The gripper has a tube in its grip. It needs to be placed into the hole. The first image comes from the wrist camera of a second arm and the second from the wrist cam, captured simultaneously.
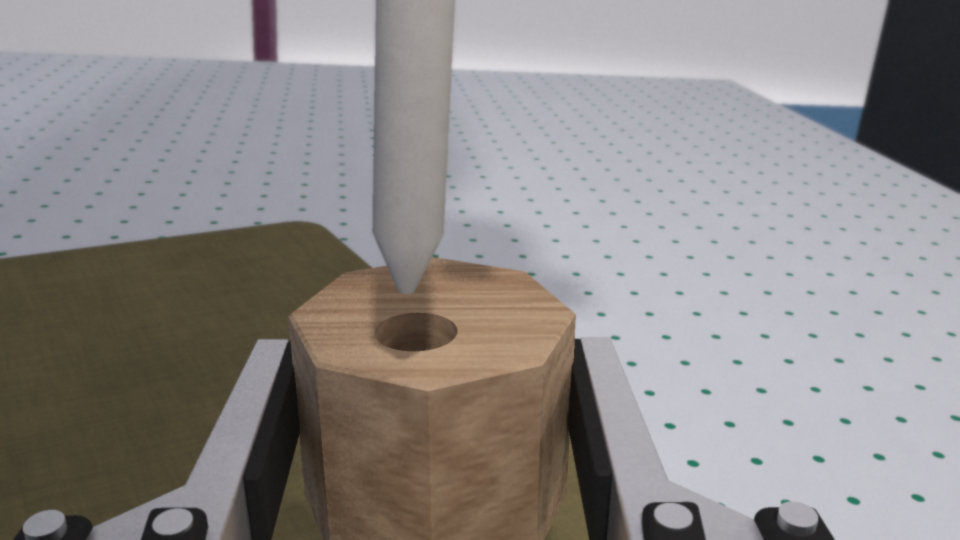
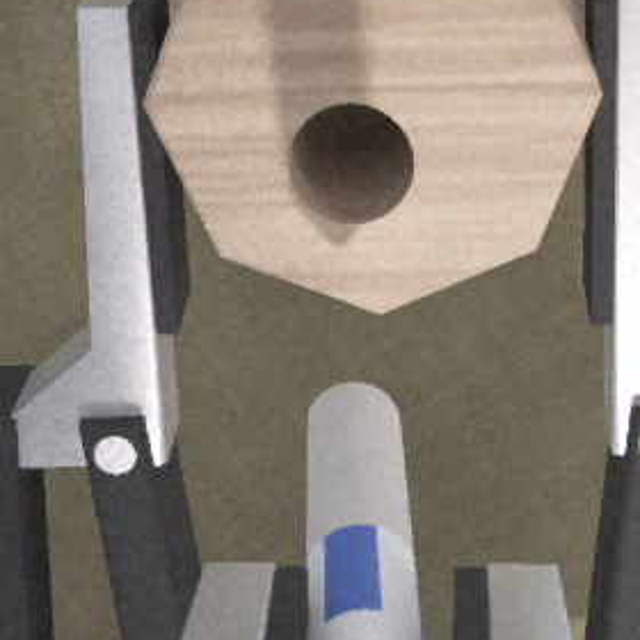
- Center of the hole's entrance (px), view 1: (416,331)
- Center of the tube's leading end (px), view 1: (406,290)
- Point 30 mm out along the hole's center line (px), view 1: (410,136)
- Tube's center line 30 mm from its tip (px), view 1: (414,46)
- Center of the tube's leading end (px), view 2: (351,392)
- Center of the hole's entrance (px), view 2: (351,164)
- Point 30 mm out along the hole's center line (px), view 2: (337,264)
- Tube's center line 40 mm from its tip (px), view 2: (361,594)
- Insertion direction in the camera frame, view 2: [-0.01, -0.38, 0.93]
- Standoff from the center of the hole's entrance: 15.3 mm
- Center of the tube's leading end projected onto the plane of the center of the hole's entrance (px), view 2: (357,334)
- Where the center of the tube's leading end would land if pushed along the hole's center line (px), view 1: (409,395)
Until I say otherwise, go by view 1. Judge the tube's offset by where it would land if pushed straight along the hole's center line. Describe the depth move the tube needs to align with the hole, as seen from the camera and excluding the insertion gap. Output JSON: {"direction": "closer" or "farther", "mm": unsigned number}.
{"direction": "farther", "mm": 18.0}
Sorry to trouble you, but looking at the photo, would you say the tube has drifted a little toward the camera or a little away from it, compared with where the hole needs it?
toward
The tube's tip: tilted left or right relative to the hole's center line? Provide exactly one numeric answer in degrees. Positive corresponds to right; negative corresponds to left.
-3
